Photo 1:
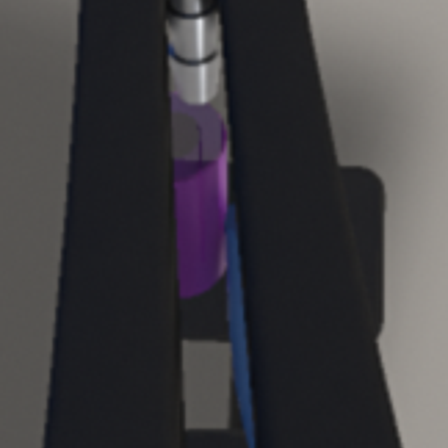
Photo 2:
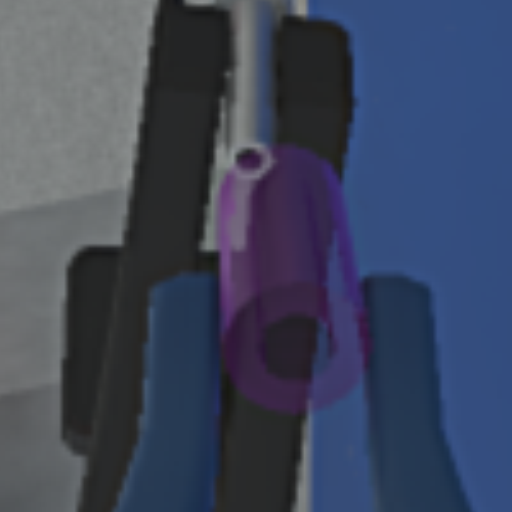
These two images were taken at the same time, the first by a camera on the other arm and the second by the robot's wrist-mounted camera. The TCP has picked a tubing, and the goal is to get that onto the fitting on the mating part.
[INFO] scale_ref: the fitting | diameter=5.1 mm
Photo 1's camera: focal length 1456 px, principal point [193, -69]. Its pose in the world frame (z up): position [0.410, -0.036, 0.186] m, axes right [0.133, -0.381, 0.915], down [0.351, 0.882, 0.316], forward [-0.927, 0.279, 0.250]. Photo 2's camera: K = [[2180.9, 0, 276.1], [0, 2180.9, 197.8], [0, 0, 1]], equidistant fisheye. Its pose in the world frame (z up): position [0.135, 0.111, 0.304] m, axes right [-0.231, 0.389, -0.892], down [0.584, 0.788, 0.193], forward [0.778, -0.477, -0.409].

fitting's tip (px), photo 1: [196, 89]
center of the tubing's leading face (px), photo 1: [174, 134]
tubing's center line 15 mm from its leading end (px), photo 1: [178, 205]
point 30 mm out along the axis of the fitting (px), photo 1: [208, 284]
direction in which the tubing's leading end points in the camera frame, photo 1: [-0.02, -0.63, -0.78]
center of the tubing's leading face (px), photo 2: [280, 203]
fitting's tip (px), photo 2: [249, 160]
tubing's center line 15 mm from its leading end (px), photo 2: [289, 279]
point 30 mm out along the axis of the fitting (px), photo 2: [245, 389]
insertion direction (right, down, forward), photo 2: [0.00, -0.59, 0.81]
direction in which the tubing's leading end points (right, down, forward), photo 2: [-0.04, -0.39, 0.92]
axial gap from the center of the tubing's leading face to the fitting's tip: 7 mm
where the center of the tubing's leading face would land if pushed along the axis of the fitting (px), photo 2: [280, 156]
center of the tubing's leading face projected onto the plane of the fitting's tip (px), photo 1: [170, 86]
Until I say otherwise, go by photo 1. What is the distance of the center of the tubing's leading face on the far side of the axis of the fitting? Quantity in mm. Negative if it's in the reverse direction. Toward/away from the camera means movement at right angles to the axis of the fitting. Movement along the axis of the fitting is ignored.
1
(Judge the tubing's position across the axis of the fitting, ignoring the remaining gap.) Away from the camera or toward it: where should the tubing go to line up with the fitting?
Toward it
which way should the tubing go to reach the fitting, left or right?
right
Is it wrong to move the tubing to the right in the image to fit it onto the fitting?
No
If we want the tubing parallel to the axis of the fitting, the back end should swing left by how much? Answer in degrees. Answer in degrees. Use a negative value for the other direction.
-1
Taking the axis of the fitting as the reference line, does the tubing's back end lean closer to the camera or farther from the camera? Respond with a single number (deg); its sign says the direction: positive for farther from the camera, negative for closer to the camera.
13
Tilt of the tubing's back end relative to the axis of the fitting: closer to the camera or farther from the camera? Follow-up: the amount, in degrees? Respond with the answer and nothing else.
13° farther
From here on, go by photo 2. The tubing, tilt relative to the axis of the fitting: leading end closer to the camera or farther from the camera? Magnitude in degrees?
13° farther
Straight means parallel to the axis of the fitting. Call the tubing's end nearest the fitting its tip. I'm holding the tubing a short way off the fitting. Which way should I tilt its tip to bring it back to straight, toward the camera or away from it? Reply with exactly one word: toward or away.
toward
